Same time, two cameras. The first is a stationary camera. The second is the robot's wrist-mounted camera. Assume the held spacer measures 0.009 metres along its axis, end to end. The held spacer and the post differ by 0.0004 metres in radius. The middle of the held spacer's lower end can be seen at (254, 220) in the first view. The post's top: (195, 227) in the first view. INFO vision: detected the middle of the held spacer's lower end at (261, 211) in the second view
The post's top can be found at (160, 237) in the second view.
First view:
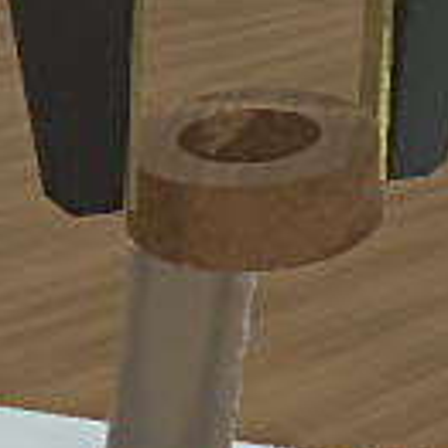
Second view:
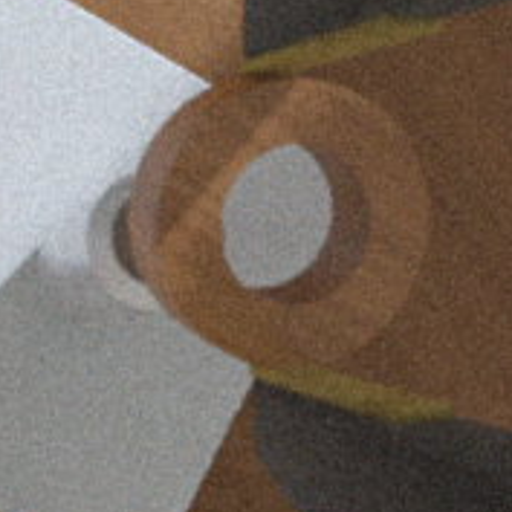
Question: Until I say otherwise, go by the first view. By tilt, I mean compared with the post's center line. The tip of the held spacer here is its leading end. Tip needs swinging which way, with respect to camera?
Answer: Toward the camera.

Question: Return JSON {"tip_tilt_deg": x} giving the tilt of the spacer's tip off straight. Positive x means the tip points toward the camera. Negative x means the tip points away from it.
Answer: {"tip_tilt_deg": -10.6}

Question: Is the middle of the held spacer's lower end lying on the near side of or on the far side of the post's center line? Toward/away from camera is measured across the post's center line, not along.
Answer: Near side

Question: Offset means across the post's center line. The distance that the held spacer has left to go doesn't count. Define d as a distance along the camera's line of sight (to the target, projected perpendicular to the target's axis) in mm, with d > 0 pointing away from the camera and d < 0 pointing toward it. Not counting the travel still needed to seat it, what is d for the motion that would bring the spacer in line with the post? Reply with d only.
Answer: 7

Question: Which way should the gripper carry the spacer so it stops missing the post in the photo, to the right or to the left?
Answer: It should carry it to the left.

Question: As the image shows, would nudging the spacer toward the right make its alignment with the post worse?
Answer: Yes

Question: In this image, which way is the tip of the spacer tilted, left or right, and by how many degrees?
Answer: Right, 9.7 degrees

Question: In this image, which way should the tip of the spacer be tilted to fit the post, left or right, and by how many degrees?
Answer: Left, 9.7 degrees
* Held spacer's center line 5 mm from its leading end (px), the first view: (251, 175)
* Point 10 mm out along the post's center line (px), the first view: (207, 134)
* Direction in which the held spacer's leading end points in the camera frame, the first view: [0.12, 0.90, 0.41]
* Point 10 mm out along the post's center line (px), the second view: (182, 226)
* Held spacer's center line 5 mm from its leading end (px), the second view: (280, 218)
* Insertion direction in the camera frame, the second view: [-0.28, 0.15, 0.95]
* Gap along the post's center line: 0.3 cm
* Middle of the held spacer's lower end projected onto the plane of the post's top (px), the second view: (252, 215)
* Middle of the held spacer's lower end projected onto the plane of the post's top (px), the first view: (250, 250)
